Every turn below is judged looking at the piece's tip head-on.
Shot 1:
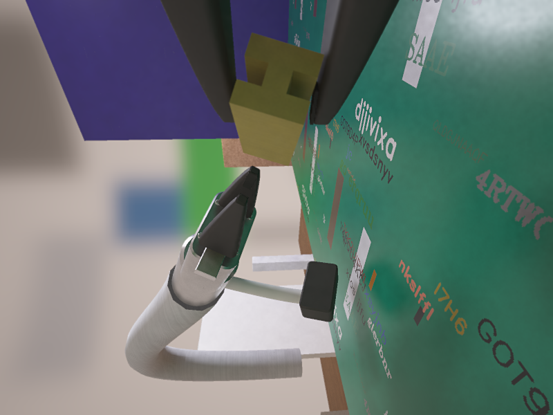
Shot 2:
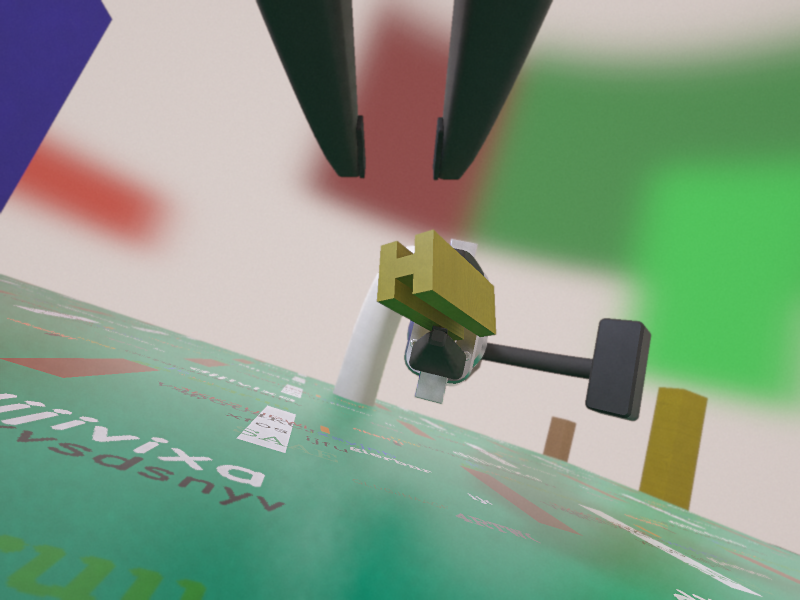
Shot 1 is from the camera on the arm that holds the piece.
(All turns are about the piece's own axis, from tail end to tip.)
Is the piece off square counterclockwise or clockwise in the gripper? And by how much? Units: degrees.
Counterclockwise, 15 deg
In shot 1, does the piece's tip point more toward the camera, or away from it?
Away
